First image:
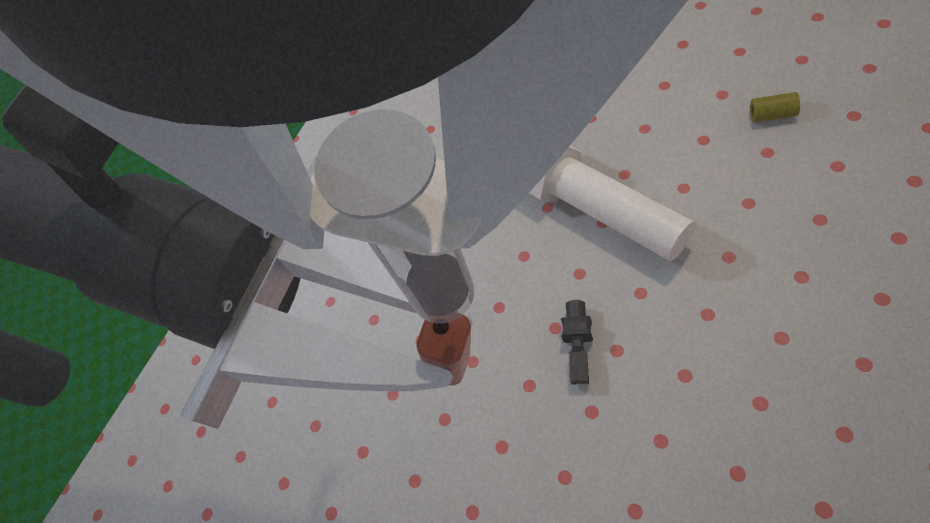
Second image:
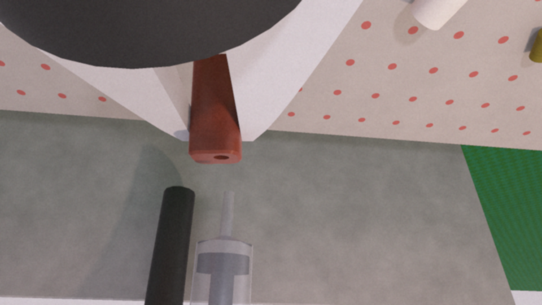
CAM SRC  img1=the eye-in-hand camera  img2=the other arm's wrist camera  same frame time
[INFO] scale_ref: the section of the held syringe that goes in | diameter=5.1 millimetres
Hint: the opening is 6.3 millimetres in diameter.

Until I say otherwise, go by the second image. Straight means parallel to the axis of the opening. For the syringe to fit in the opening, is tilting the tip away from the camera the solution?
No
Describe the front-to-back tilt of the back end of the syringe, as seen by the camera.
Leaning toward the camera
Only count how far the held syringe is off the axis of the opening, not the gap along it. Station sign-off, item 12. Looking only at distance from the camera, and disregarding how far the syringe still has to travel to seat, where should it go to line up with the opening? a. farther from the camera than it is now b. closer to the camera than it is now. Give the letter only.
b
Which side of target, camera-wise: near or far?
Far.
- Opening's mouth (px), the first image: [440, 326]
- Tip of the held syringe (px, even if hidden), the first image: [452, 312]
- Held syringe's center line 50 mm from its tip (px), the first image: [423, 256]
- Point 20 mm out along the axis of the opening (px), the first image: [438, 310]
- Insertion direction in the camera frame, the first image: [0.02, 0.37, 0.93]
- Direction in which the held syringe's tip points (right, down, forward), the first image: [0.16, 0.38, 0.91]
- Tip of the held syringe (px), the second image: [228, 192]
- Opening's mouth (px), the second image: [221, 157]
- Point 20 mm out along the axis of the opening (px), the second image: [219, 207]
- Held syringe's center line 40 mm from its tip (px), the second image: [220, 299]
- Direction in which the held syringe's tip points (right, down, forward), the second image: [0.03, -0.92, 0.39]
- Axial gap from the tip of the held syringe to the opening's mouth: 13.4 mm
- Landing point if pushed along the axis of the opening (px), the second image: [229, 160]
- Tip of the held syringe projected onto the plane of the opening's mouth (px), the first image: [453, 323]
